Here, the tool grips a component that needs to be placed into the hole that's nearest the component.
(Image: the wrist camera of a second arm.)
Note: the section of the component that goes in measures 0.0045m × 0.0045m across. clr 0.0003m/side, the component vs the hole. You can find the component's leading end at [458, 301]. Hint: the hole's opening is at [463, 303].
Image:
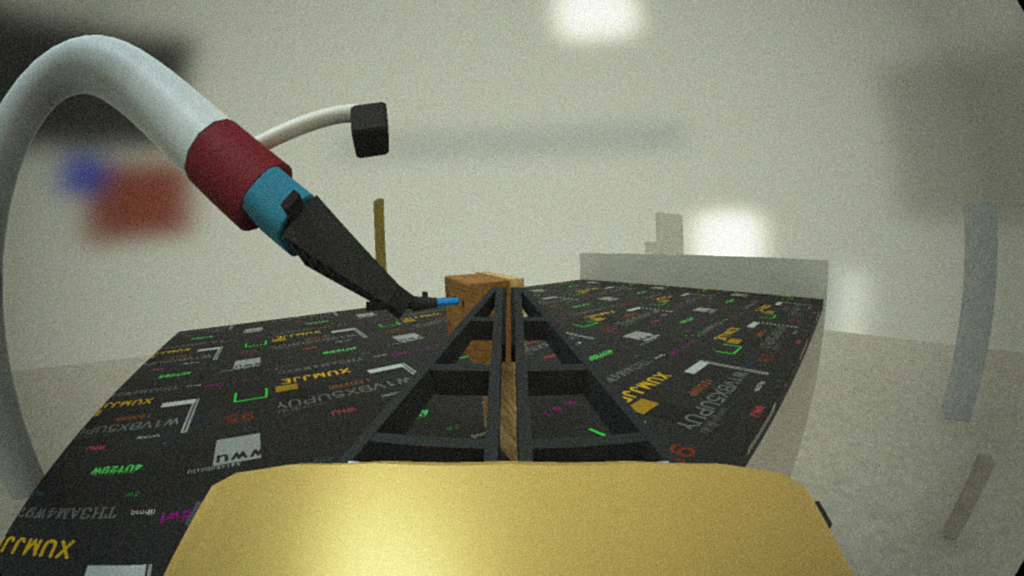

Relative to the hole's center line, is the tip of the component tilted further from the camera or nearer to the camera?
nearer
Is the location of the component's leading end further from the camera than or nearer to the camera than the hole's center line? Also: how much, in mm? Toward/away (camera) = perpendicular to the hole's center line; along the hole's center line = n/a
Hard to tell from this view: probably between 4.0 mm nearer and 7.0 mm further. A closer look or another angle would help.
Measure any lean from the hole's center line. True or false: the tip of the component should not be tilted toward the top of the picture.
False
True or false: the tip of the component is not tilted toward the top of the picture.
True
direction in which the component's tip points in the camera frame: [0.97, -0.05, 0.23]
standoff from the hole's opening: 3.0 mm
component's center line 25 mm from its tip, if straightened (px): [421, 304]
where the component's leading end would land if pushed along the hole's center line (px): [462, 300]
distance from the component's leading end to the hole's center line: 2.0 mm
